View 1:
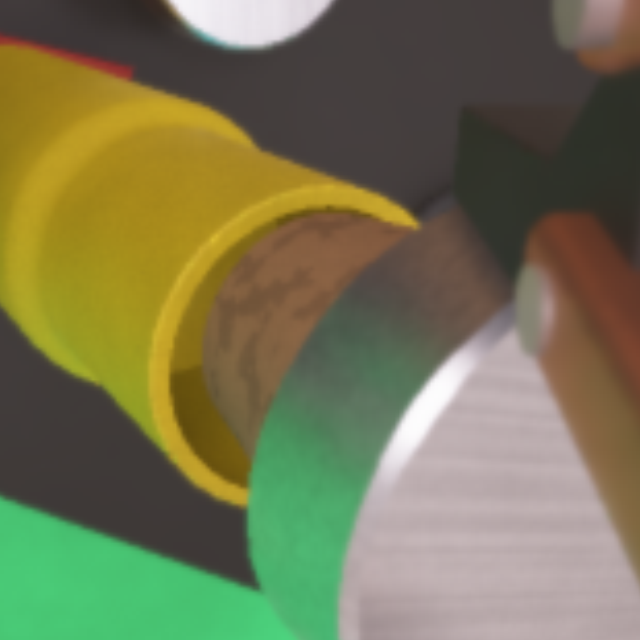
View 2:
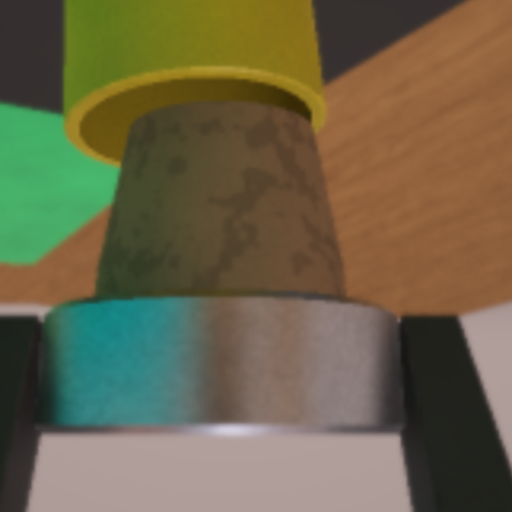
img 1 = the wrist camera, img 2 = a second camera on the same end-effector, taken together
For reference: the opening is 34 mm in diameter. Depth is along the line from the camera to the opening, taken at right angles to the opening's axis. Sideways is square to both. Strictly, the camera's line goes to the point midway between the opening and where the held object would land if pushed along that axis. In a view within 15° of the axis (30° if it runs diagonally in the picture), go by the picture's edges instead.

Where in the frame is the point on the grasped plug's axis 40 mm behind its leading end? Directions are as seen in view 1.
(585, 517)
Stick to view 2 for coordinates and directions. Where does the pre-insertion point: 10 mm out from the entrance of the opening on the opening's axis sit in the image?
(200, 193)
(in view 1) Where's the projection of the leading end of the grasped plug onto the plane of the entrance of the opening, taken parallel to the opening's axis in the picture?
(304, 326)
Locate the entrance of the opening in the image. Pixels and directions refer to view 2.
(196, 128)
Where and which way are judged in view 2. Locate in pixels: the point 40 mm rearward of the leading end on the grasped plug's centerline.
(220, 427)
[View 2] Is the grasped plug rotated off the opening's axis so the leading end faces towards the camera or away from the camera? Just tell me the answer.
Towards
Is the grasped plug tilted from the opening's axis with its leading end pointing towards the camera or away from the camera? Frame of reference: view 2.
Towards
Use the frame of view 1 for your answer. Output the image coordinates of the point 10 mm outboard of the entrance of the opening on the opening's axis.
(358, 387)
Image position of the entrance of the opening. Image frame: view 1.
(310, 355)
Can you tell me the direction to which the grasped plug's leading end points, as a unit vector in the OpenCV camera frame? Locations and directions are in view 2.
[0.00, -0.93, 0.37]
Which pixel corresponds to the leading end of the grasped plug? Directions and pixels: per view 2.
(221, 134)
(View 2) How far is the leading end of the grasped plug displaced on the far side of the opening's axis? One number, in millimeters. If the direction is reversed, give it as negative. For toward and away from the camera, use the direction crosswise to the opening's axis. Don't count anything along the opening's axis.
-0.7
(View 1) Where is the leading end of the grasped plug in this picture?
(310, 330)
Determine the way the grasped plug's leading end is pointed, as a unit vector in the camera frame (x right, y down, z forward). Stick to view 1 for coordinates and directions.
[-0.46, -0.37, 0.80]
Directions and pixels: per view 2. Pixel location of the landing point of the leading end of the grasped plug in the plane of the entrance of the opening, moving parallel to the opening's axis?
(220, 125)
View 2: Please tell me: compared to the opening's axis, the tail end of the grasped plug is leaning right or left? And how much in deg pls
Left, 4°
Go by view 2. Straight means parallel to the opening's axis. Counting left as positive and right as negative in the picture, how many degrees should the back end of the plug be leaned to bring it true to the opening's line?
-4°
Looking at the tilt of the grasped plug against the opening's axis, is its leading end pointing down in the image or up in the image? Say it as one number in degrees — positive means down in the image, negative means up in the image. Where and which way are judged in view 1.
-1
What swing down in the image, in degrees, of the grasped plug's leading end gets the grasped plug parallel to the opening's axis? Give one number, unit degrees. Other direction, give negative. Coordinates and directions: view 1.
+1
